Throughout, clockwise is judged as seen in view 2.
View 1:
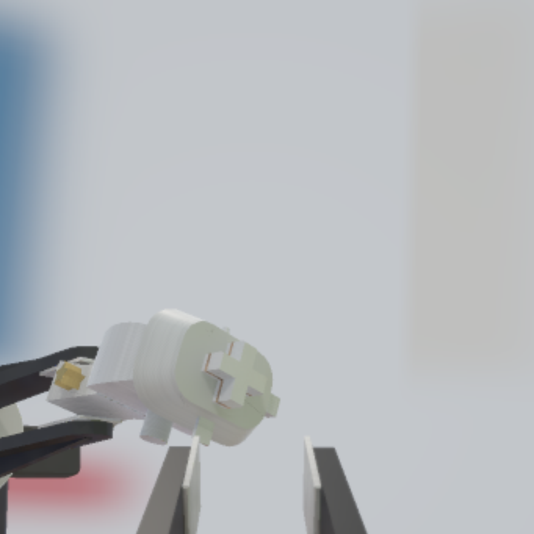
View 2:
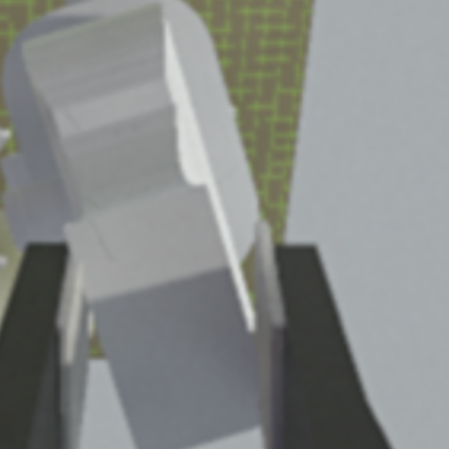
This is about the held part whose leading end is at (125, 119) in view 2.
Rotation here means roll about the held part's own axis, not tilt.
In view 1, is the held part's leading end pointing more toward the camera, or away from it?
toward

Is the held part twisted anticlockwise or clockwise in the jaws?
anticlockwise
